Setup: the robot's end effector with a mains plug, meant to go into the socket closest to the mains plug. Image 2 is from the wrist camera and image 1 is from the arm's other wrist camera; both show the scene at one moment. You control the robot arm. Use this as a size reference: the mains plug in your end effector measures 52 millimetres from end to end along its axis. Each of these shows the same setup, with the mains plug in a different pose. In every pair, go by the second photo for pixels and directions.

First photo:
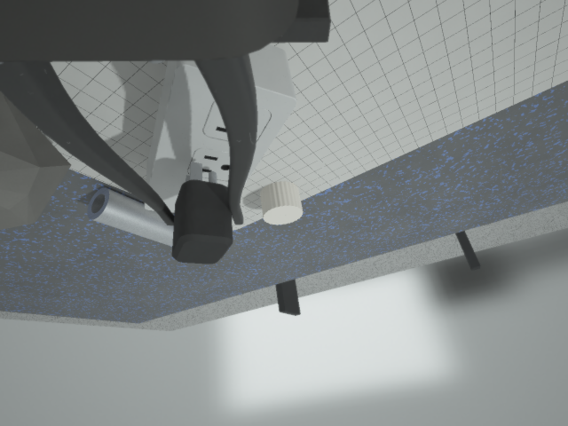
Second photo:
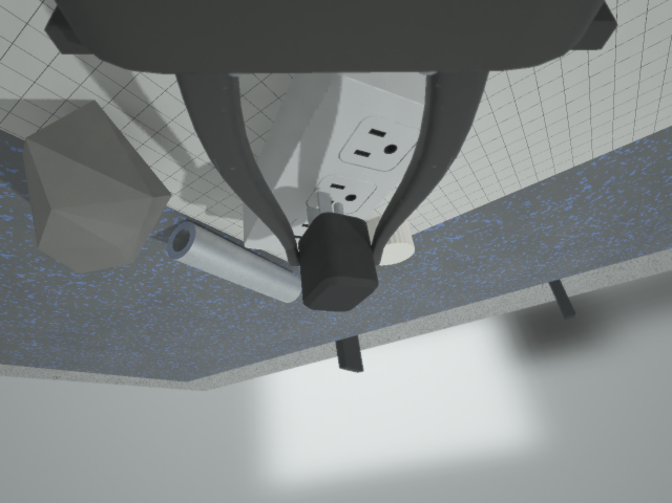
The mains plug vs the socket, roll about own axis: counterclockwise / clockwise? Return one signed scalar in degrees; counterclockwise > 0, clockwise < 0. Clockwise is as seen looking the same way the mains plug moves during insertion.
0
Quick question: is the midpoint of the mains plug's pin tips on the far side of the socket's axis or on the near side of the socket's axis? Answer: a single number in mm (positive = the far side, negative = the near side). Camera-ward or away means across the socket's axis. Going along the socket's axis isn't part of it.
-4
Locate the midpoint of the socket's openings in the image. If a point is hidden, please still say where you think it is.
(340, 195)

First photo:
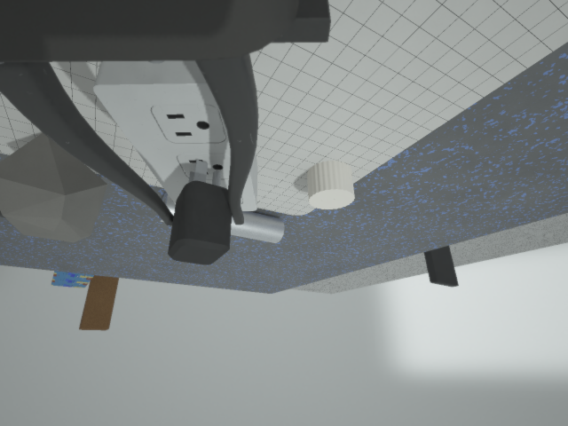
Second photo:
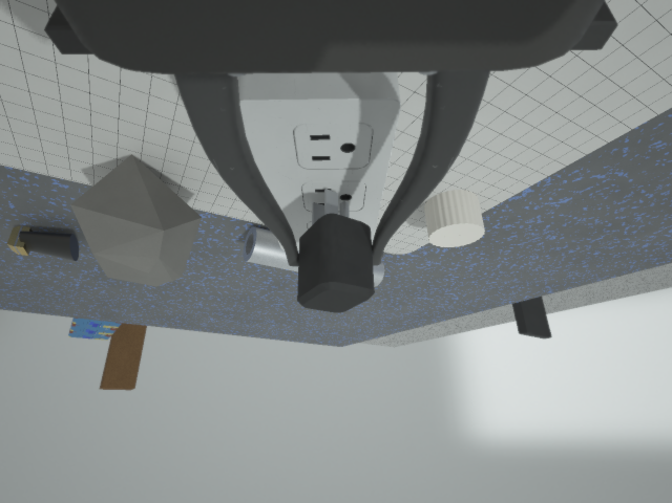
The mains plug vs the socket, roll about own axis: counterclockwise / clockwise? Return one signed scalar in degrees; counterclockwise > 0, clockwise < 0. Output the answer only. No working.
-30
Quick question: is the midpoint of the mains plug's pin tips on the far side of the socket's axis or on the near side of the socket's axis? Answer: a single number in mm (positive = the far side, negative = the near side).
0
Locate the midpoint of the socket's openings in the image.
(333, 197)

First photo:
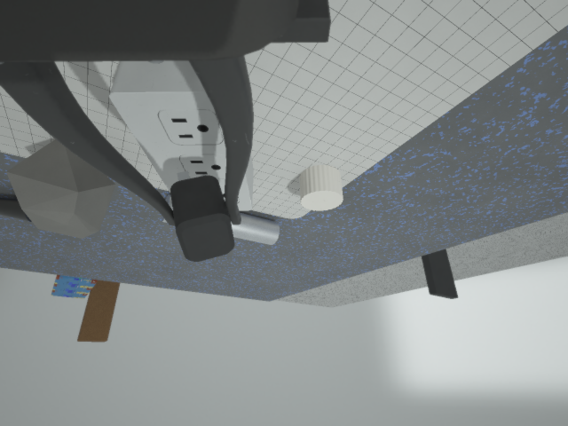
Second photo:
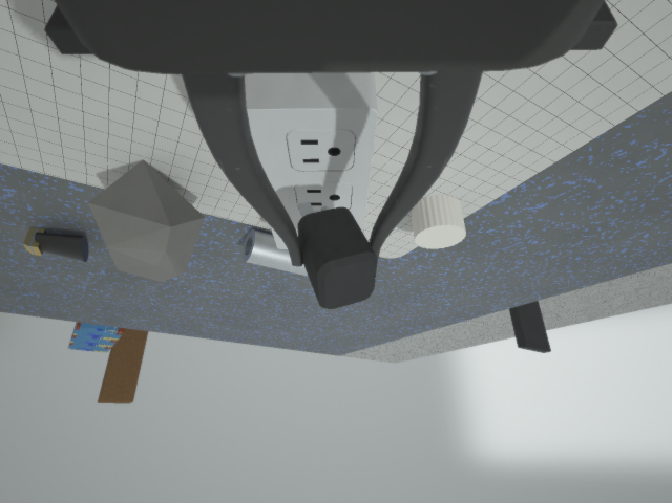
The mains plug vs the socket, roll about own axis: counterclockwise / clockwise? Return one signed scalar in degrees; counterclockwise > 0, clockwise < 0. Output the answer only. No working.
-3
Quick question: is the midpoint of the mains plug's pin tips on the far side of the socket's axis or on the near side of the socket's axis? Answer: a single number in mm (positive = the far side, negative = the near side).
-8
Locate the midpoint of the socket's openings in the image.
(323, 197)

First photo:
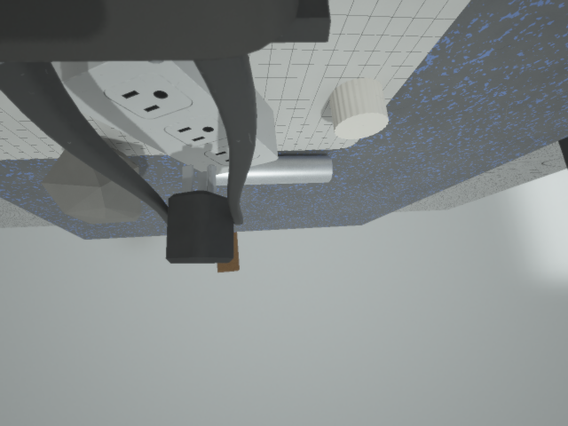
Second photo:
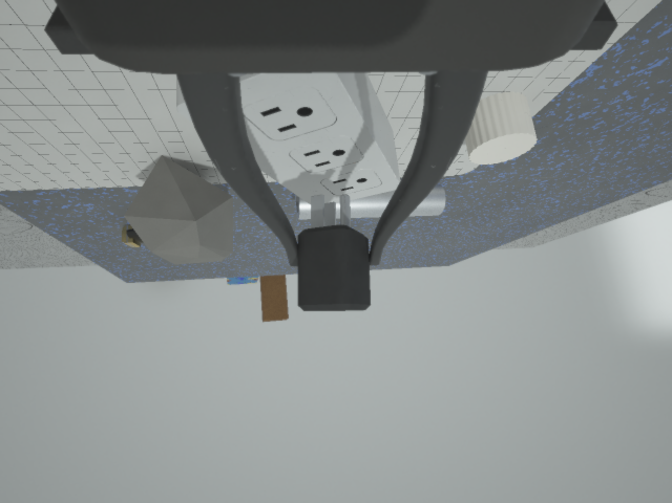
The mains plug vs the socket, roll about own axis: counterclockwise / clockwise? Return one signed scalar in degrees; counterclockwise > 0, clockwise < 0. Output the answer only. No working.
4
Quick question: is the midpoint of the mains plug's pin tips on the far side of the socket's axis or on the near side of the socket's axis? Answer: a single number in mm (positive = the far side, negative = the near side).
2
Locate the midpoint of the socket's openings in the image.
(327, 156)
